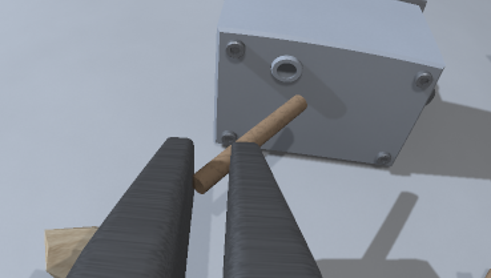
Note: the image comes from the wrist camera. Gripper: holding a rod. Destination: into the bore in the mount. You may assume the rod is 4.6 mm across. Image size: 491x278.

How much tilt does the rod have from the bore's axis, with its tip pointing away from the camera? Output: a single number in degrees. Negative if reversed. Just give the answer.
+9
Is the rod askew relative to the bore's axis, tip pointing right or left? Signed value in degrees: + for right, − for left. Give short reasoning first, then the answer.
Tip at [299, 102]
30 mm back along its center line: [222, 164]
If it were straight, that would be at [298, 198]
The difference has a component of 77.1 px left
At about 4.64 px/mm, that's 77.1 / 4.64 = 16.6 mm
Its rear end leans asin(16.6 / 30) = 34° that way, so its tip points right
Final answer: +34
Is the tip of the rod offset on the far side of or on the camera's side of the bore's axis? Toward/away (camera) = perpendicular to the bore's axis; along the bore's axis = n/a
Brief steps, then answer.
Tip at [299, 102], bore at [286, 71]
Gap along the axis ≈ 11.1 mm
Pushed straight in, it lands at [299, 76]
Its miss has a component of 4.8 px away from the camera
Scale that way ≈ 2.77 px/mm
Offset = 4.8 / 2.77 = 1.7 mm
Final answer: Far side
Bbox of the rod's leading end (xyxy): [292, 95, 307, 110]
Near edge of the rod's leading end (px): [300, 95]
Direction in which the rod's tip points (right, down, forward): [0.64, -0.56, 0.53]
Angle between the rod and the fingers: 39°
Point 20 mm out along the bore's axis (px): [284, 121]
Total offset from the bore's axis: 4.1 mm
